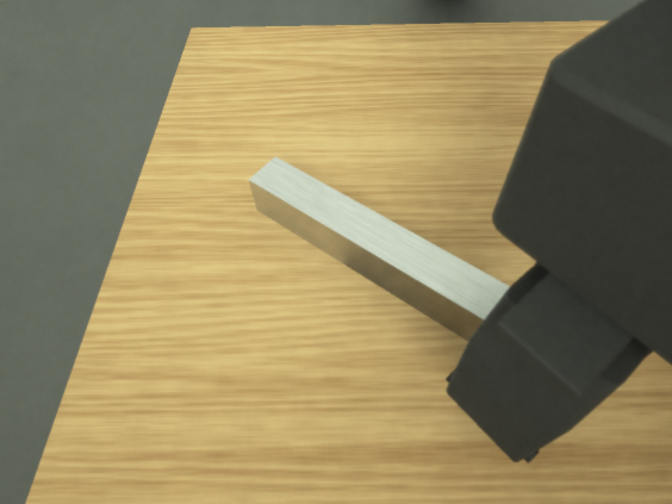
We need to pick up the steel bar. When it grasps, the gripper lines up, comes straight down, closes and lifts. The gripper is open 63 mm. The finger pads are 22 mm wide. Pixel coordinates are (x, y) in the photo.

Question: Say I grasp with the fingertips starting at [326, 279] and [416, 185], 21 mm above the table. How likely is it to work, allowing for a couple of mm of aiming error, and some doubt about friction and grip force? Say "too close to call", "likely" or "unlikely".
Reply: too close to call
